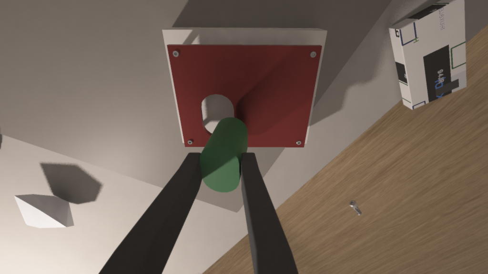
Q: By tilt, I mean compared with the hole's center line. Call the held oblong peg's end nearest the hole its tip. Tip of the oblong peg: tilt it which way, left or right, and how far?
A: 8° to the left

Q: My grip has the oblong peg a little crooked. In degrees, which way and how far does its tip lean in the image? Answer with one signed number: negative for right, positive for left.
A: -8°

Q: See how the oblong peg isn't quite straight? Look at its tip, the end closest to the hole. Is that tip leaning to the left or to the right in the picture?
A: Right

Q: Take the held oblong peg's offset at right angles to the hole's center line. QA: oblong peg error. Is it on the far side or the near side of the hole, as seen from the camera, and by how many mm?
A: Far side, 10.3 mm

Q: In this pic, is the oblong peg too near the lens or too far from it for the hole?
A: Too far

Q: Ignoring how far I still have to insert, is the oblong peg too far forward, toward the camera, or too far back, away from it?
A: It's too far back.

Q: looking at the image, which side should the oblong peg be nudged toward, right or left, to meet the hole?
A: left

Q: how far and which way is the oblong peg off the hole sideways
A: 14.6 mm right
